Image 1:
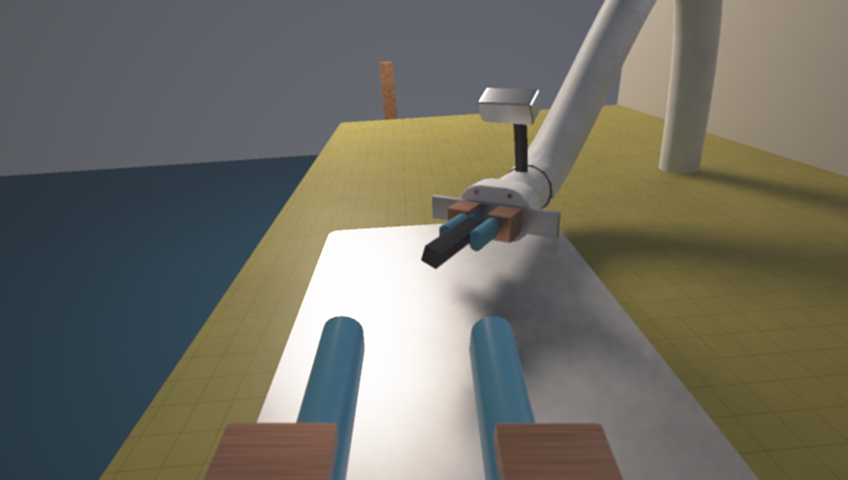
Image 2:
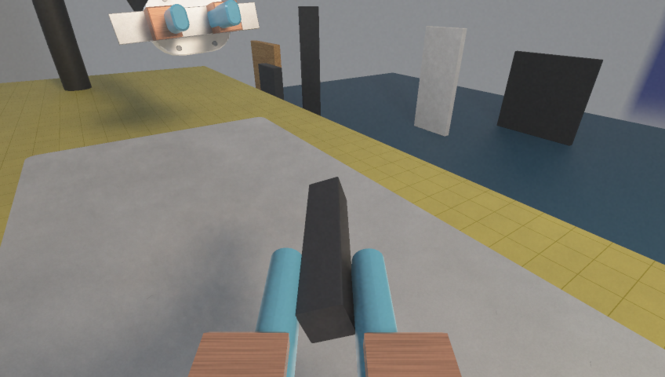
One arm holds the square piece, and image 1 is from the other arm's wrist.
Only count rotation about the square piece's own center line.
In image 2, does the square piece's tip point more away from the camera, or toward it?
away

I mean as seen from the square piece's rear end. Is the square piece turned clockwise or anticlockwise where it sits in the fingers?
anticlockwise

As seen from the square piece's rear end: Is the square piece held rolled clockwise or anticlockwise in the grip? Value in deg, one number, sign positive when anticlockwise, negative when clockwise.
19.0

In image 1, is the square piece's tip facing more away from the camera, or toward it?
toward

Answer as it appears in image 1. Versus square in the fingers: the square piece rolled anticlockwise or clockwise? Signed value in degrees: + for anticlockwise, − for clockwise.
-19.0

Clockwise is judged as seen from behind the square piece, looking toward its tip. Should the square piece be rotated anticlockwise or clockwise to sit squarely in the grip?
clockwise
